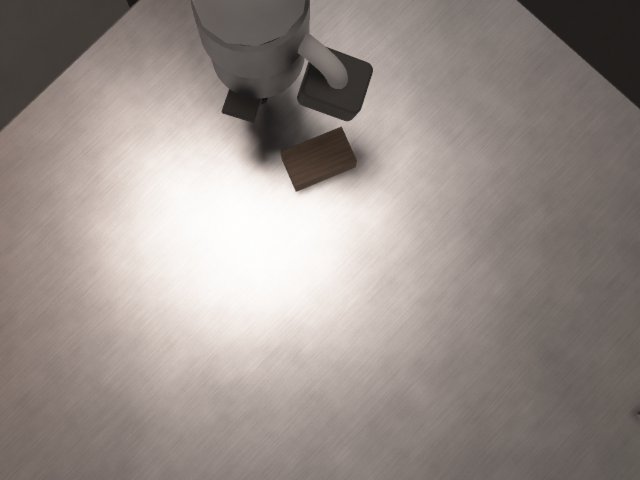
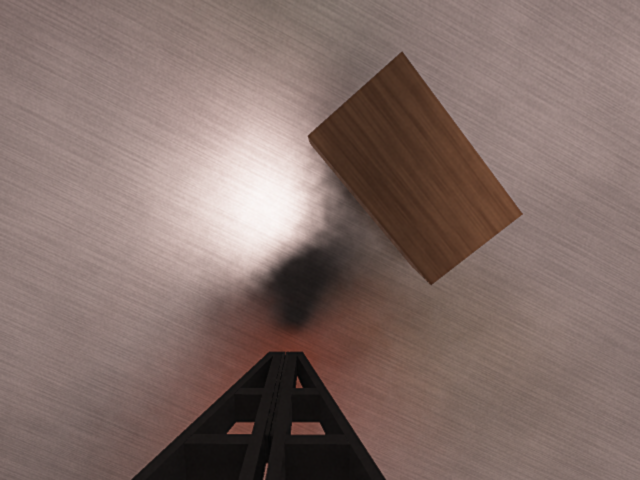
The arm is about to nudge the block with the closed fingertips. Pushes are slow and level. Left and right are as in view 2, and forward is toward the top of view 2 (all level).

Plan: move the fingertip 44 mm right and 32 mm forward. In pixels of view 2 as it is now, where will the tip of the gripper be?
(441, 256)

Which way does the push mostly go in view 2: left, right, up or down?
right

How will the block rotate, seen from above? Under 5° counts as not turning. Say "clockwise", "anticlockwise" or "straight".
anticlockwise

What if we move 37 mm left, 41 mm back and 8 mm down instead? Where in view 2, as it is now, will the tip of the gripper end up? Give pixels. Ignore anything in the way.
(184, 456)
